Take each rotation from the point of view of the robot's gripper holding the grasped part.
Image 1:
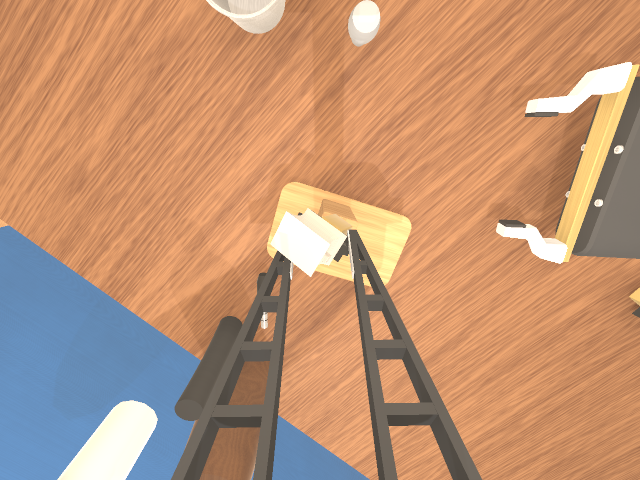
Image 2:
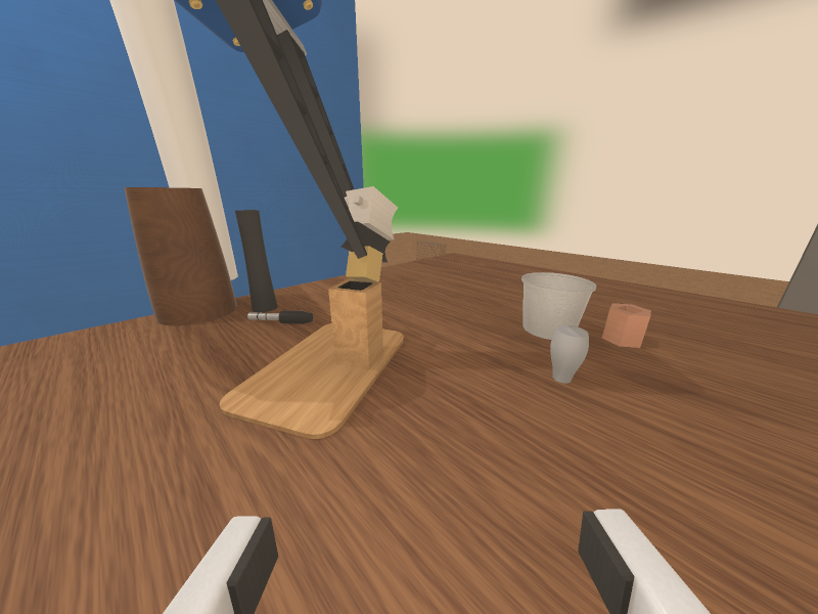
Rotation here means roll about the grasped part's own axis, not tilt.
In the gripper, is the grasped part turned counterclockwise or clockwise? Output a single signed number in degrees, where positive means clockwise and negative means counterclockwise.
32
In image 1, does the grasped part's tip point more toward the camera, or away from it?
away
